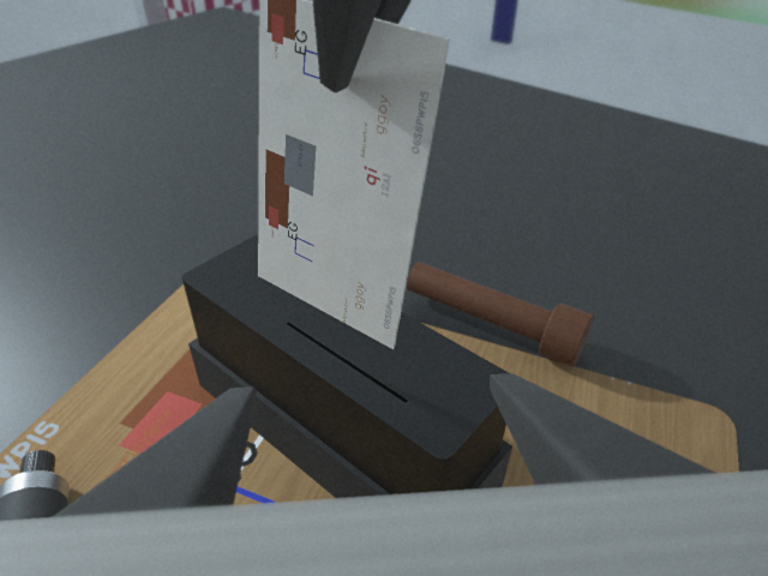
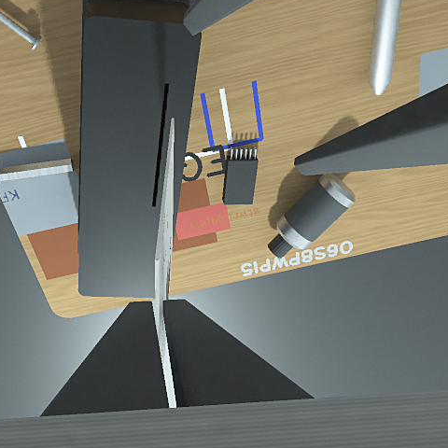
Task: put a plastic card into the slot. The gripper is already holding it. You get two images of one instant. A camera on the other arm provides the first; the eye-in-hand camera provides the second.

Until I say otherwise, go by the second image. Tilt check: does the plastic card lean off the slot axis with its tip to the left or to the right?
Right
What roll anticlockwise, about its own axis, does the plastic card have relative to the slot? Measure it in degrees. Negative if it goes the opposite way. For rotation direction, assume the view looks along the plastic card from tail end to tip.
+6
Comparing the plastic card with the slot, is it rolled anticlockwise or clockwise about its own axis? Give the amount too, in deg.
Anticlockwise, 6°
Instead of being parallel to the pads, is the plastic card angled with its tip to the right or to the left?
Right
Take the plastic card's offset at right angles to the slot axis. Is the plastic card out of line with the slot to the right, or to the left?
right
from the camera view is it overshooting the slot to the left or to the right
to the right
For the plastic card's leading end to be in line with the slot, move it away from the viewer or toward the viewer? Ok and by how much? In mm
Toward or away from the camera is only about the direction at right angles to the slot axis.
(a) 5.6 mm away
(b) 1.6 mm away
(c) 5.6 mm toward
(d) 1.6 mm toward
c
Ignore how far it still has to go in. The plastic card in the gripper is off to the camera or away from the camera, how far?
Away from the camera, 5.6 mm.
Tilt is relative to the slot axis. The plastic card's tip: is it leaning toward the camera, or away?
away
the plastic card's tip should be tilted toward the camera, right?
yes
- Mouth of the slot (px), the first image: (343, 359)
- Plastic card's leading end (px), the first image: (322, 310)
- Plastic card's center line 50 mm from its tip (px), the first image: (334, 159)
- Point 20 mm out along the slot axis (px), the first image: (341, 314)
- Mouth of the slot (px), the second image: (160, 149)
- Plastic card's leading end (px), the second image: (172, 186)
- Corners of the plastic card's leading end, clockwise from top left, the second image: (171, 121), (174, 121), (172, 243), (170, 243)
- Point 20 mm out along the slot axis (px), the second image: (164, 172)
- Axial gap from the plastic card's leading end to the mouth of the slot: 21.3 mm
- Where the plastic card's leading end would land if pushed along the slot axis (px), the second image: (167, 160)
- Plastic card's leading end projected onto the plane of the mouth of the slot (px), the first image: (325, 357)
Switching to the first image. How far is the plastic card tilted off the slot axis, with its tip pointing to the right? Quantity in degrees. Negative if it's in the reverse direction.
-7
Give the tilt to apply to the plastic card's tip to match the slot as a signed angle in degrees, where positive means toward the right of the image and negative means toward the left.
+7°
